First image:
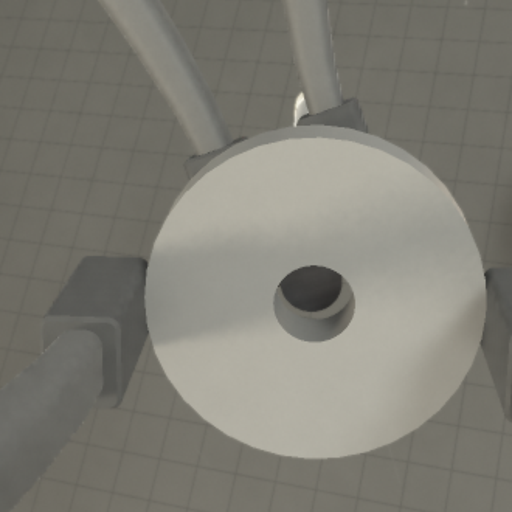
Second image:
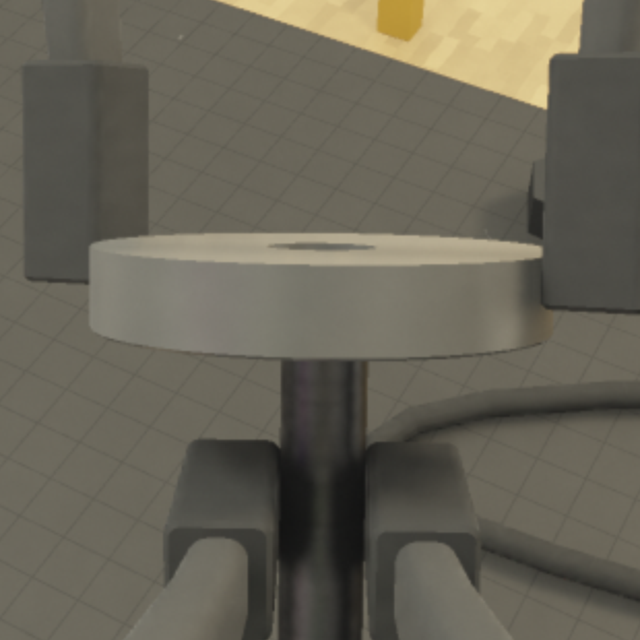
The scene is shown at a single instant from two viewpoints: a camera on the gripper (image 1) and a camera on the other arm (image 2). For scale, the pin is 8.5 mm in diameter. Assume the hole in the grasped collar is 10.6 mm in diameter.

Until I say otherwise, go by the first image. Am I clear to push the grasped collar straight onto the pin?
Yes. It's lined up and straight, so push it straight on.
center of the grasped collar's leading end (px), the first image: (314, 283)
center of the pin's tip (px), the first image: (311, 282)
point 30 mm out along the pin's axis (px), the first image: (308, 376)
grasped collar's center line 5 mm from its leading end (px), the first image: (314, 296)
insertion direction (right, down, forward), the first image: [0.05, -0.25, 0.97]
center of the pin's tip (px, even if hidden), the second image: (325, 330)
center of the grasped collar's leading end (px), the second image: (320, 328)
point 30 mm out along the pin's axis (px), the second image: (330, 15)
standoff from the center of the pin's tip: 0.2 mm
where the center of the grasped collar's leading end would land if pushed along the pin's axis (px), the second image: (320, 330)
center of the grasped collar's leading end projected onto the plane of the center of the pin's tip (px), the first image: (314, 282)
